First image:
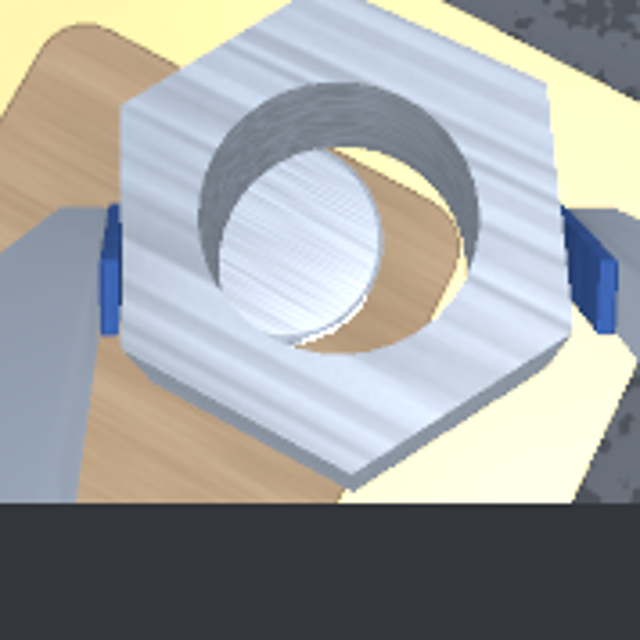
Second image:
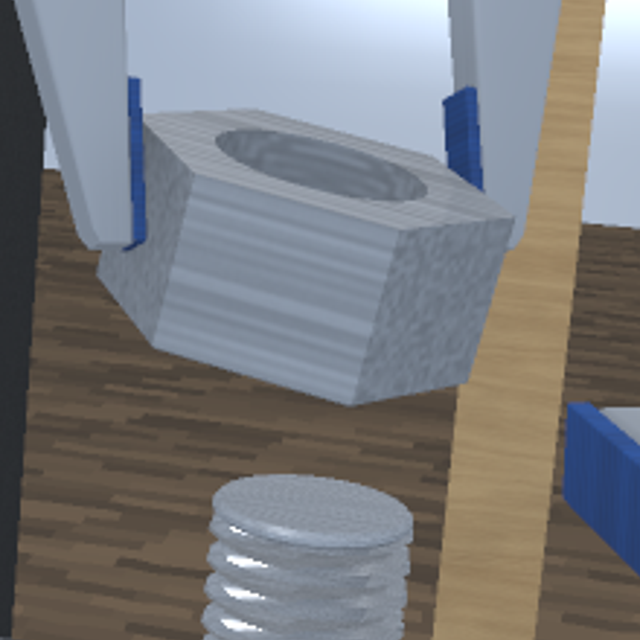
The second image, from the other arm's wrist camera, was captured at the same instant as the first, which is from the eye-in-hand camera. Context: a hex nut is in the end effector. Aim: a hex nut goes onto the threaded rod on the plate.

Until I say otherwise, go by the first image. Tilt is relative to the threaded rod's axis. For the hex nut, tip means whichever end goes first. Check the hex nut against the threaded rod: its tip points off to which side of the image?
Right
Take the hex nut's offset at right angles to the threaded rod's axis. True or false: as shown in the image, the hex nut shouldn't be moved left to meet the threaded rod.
False
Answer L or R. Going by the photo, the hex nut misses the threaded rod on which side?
R
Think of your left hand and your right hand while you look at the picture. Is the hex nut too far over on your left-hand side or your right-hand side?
It's too far over on the right-hand side.
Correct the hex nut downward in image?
No
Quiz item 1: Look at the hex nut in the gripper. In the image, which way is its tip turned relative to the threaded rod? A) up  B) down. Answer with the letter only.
B
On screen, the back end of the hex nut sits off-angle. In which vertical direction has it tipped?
Up
